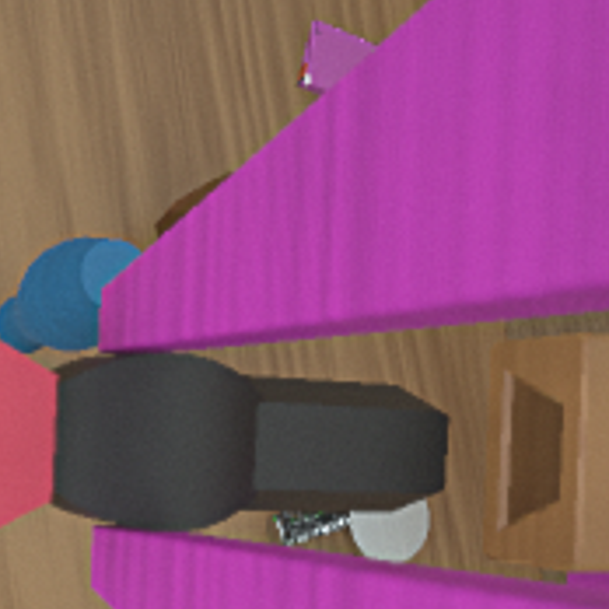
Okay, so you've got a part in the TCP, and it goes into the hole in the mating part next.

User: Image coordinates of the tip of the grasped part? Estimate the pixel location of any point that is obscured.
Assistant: [425, 451]
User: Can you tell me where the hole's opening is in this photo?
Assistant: [530, 451]
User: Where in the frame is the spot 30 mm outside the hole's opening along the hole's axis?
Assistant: [215, 440]
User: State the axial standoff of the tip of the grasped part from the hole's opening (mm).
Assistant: 7 mm
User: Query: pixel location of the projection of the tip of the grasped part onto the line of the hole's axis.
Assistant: [463, 449]
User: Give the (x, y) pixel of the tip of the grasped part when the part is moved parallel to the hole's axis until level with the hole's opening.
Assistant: [489, 453]
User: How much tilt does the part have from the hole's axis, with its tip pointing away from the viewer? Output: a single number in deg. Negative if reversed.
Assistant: 7
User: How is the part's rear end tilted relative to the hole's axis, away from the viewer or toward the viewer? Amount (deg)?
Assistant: toward, 7°
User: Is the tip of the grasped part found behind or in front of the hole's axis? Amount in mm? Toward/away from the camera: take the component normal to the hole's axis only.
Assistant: behind, 6 mm
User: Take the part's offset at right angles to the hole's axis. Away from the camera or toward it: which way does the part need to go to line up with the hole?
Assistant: toward
